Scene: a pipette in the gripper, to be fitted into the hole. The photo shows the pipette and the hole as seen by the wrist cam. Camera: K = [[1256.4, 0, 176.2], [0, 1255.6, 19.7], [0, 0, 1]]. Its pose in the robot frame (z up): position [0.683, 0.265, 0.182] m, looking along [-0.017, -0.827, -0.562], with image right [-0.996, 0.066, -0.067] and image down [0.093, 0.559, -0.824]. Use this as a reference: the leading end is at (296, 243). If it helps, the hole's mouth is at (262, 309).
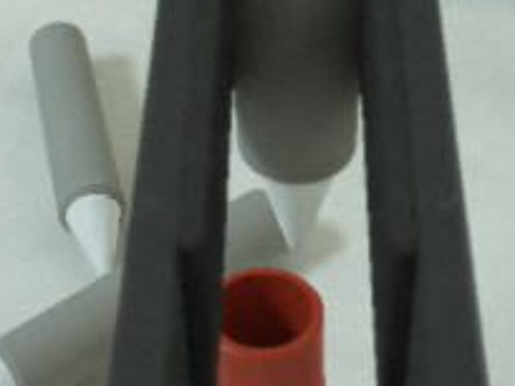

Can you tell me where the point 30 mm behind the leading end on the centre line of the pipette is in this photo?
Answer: (296, 54)
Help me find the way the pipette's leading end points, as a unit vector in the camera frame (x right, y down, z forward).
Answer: [0.06, 0.75, 0.66]
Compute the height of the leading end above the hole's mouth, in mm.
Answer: 10.3 mm
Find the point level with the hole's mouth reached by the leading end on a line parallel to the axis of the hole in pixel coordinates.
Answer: (297, 305)
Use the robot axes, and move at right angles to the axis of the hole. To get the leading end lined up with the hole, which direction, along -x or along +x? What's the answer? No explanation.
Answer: +x
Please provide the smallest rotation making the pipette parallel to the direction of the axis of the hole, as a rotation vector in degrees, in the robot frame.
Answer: [7, 0, 0]
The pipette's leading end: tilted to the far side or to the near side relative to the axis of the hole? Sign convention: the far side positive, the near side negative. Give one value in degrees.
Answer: 7
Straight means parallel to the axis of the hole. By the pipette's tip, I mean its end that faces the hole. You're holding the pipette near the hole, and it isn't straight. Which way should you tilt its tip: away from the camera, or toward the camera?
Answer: toward
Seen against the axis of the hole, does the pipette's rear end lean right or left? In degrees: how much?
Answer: right, 1 degree
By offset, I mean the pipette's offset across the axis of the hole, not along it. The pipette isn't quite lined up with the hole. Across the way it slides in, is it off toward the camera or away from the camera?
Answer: away
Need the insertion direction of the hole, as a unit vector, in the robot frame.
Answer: [0.00, 0.00, -1.00]
